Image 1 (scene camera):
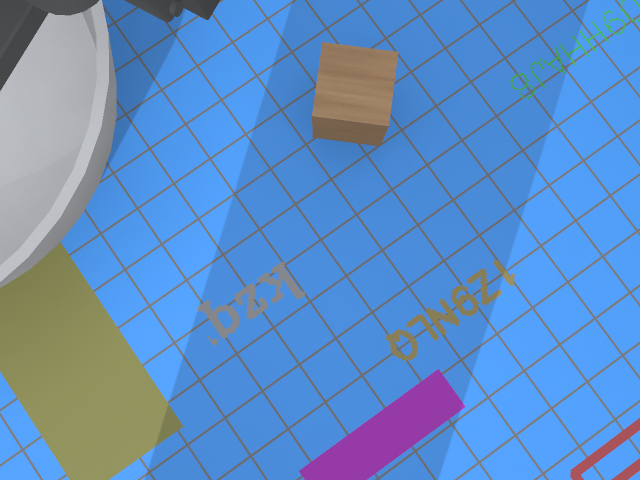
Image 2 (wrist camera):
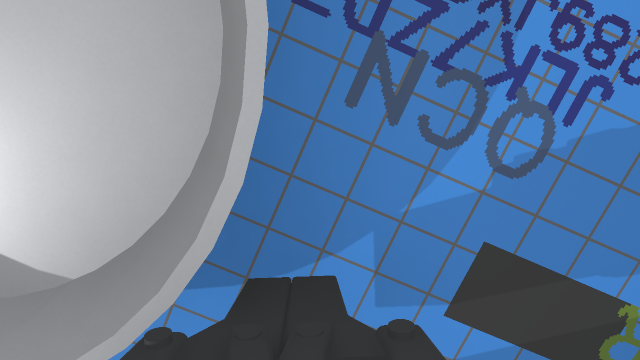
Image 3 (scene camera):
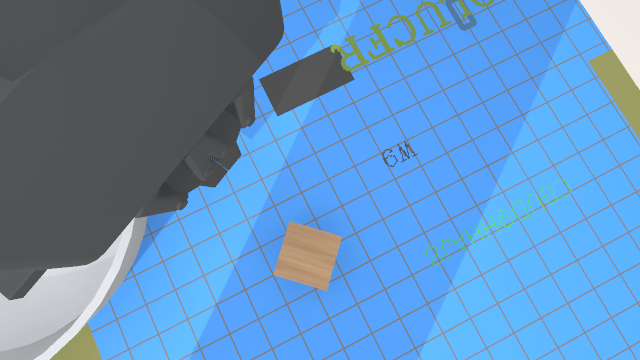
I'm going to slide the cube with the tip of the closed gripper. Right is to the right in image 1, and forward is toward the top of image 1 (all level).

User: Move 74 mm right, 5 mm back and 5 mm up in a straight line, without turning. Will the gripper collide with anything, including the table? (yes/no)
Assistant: no
